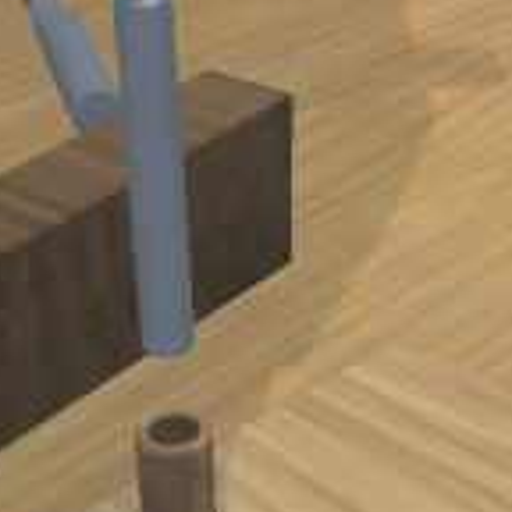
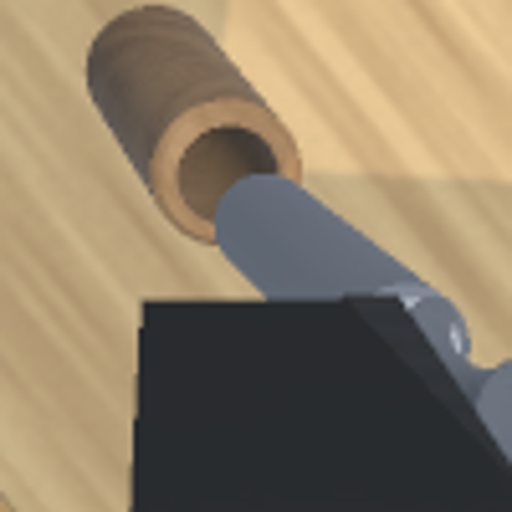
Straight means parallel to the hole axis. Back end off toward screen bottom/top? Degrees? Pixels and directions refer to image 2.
Toward screen top, 7°
